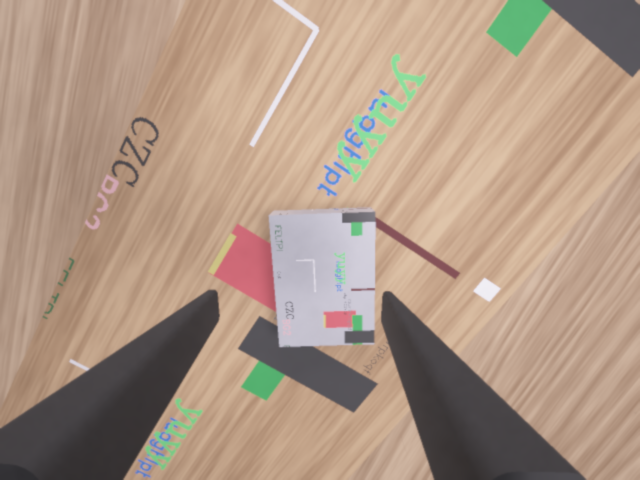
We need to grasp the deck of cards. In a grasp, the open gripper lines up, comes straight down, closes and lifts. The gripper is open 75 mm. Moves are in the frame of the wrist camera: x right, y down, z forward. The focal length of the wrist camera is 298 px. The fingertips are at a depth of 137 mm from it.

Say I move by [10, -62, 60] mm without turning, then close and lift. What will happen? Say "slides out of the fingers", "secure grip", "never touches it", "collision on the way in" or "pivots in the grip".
never touches it

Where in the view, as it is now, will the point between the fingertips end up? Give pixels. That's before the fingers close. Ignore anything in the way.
[320, 191]
